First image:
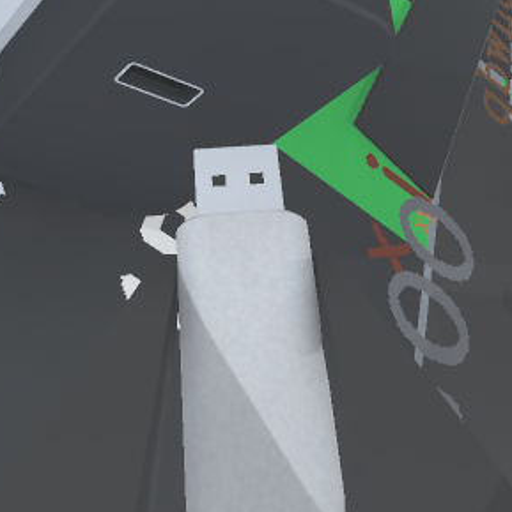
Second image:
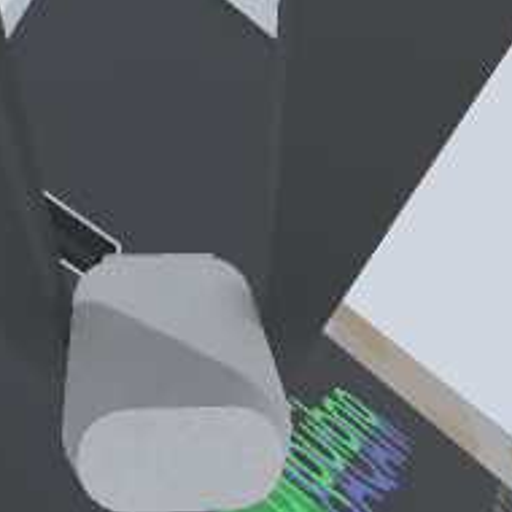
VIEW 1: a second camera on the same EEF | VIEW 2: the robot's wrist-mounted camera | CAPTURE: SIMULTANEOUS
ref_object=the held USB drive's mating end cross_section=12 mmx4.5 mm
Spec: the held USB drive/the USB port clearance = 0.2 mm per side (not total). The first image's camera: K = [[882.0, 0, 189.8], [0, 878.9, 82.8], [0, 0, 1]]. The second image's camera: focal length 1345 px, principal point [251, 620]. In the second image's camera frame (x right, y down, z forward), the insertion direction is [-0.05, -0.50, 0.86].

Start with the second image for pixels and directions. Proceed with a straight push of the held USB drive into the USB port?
No. Swing the held USB drive's tail end 3° left, pivoting on its leading end. Turn it 37° clockwise, as seen from its tail end. Move the held USB drive 11 mm left and 2 mm toward the top of the picture. Then push it straight in.
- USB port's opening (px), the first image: [159, 85]
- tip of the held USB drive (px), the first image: [235, 153]
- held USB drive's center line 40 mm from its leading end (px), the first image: [259, 437]
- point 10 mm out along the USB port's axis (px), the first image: [158, 140]
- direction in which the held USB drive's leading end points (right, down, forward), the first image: [-0.04, -0.80, 0.60]
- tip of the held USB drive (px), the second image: [158, 274]
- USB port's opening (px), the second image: [62, 233]
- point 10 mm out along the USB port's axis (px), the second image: [56, 256]
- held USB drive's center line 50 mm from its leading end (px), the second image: [179, 443]
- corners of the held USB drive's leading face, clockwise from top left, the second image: [102, 254], [213, 252], [214, 293], [104, 296]
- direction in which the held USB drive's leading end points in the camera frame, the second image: [-0.09, -0.49, 0.87]
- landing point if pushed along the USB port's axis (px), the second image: [160, 246]
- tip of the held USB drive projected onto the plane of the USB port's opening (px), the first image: [232, 89]
